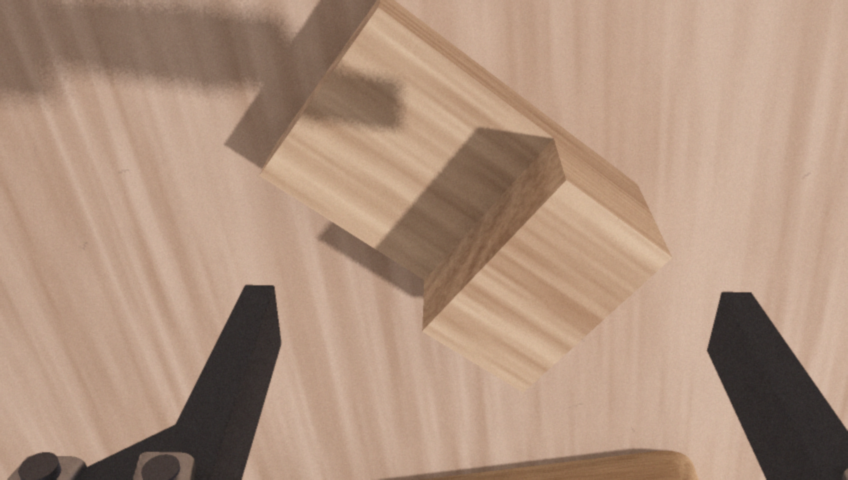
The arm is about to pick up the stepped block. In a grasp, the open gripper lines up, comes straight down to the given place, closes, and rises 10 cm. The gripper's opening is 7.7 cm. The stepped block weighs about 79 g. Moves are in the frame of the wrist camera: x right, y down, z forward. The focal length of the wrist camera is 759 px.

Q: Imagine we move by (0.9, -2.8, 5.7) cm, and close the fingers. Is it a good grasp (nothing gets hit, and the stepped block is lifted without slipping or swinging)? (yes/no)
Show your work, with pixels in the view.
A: Open fingertips: (355, 184) and (661, 187)
Their height above the table: 3.0 cm
Way in: clear.
The fingers overlap it by 1.1 cm from their tips.
They meet a corner or a slope.
That's too steep for friction to hold.
Answer: no

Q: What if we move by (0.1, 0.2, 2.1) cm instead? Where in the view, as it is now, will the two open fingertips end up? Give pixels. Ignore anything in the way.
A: (302, 313) and (678, 319)

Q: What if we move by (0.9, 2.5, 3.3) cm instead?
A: (346, 415) and (696, 421)

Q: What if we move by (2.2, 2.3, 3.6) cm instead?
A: (406, 402) and (751, 408)

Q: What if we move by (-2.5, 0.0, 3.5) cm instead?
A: (197, 300) and (541, 305)
